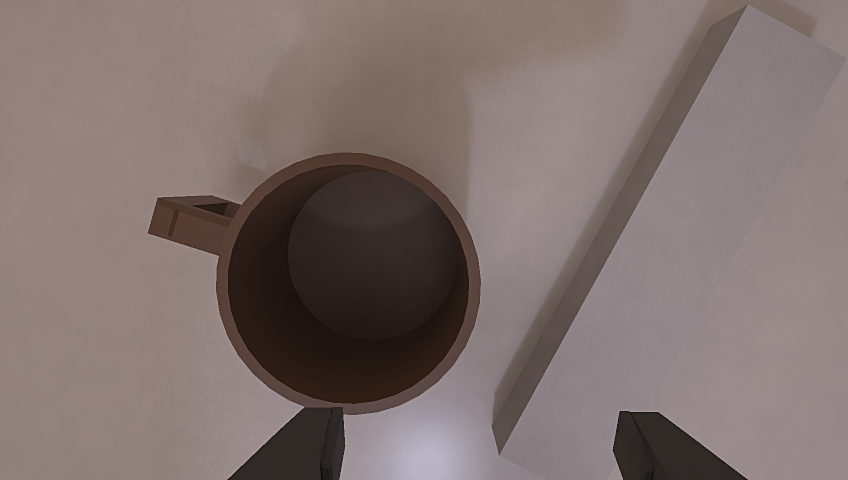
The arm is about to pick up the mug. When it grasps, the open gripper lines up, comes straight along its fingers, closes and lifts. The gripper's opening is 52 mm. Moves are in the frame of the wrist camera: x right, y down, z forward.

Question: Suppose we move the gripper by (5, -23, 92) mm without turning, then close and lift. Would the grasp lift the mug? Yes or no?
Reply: Yes
